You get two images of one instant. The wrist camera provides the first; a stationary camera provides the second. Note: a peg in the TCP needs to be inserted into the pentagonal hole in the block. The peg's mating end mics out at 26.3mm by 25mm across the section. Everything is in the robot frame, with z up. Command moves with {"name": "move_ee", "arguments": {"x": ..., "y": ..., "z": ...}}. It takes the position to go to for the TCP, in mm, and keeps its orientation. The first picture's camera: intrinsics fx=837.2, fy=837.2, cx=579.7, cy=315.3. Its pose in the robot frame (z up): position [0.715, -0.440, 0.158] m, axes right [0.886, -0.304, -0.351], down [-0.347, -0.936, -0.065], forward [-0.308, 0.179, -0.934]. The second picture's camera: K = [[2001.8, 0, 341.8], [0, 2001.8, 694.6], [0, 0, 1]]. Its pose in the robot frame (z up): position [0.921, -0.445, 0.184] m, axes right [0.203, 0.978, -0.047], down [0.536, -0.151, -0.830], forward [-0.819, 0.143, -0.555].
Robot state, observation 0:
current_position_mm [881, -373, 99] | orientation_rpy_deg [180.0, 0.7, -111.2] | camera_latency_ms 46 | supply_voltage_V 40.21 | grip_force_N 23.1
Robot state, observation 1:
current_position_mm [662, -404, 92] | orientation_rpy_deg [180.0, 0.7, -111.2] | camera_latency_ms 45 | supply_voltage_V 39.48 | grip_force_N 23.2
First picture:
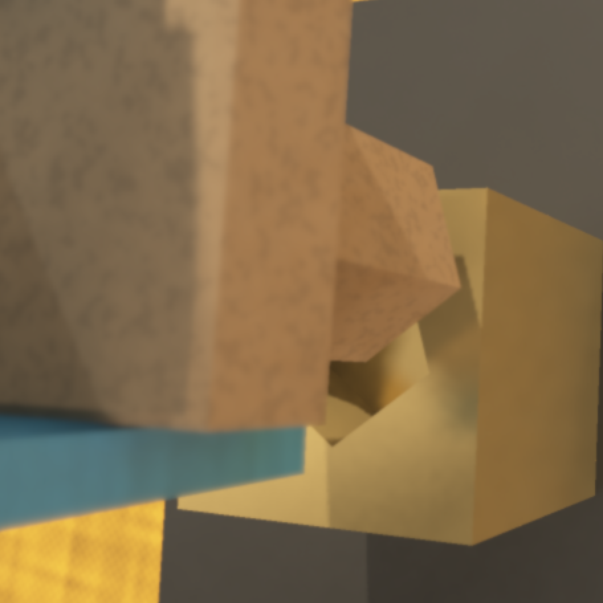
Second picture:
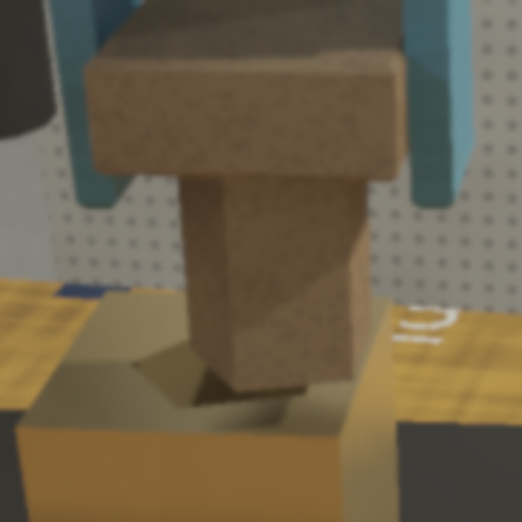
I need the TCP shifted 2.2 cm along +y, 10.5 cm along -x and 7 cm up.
{"name": "move_ee", "arguments": {"x": 557, "y": -382, "z": 162}}
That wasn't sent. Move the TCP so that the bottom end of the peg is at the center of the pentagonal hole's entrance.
{"name": "move_ee", "arguments": {"x": 649, "y": -410, "z": 85}}
